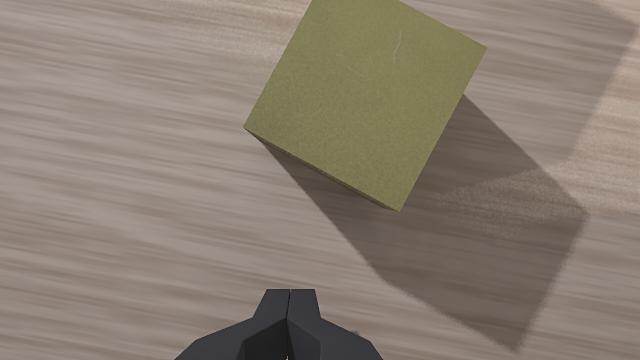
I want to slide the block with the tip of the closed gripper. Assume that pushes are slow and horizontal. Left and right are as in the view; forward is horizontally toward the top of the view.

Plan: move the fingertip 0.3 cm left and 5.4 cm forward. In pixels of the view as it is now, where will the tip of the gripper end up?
[283, 134]

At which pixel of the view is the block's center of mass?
[359, 101]

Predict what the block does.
It slides, and turns clockwise by about 15° (seen from above).
